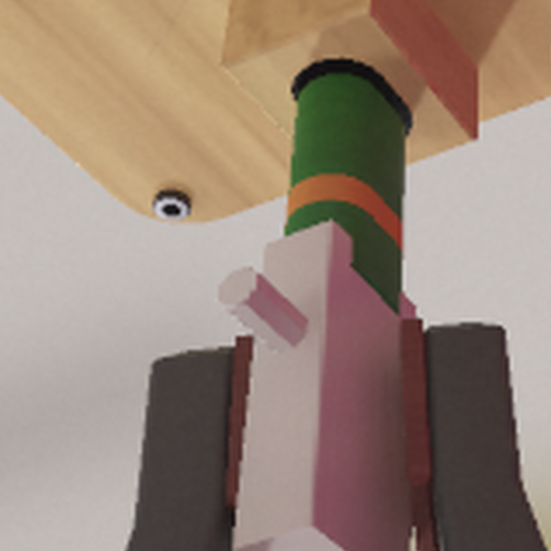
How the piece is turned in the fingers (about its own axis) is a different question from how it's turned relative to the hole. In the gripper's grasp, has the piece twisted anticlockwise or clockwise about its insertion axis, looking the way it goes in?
Anticlockwise
